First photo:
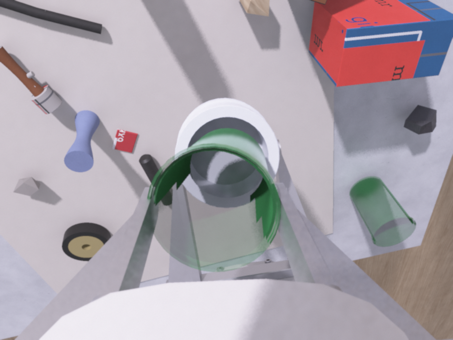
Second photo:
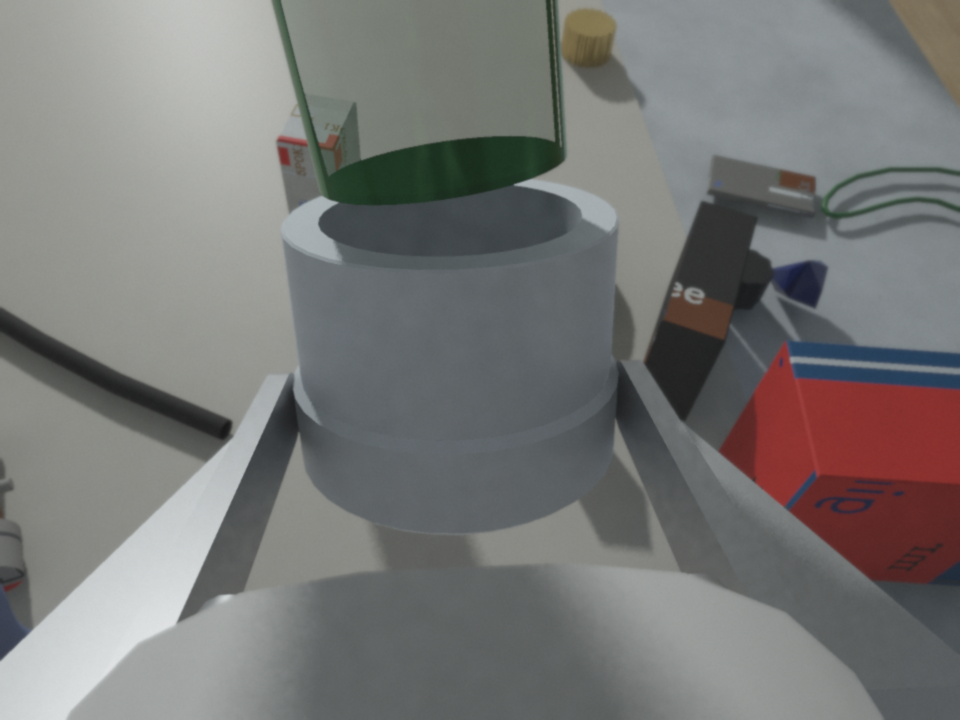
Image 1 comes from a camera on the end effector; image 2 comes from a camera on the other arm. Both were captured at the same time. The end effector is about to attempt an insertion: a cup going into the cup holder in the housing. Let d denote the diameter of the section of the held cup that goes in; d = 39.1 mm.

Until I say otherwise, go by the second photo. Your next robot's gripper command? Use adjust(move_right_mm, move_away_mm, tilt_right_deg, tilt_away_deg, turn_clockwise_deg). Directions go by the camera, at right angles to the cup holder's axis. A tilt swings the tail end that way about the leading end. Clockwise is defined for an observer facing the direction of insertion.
adjust(0.9, 2.6, 7, -1, 0)
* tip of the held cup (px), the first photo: [227, 166]
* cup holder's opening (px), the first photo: [227, 158]
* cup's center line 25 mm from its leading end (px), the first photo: [222, 180]
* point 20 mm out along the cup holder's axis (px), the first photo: [229, 167]
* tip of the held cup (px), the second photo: [443, 169]
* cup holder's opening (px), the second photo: [450, 213]
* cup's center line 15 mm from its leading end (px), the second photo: [427, 69]
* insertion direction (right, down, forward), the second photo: [0.02, 0.90, 0.44]
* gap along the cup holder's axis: 8.0 mm
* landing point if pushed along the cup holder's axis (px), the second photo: [445, 218]
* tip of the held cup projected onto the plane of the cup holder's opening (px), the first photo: [226, 163]

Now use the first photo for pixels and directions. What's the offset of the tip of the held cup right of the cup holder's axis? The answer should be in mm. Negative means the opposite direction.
-0.5

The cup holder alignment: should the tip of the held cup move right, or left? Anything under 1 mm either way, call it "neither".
neither
